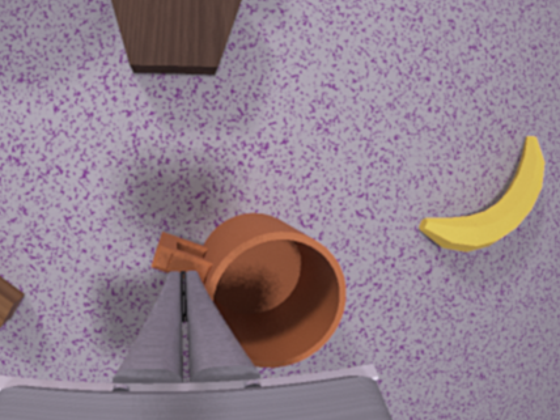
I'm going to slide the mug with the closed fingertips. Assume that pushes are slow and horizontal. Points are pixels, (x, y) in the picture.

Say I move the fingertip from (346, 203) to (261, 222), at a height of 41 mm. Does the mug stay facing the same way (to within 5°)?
No
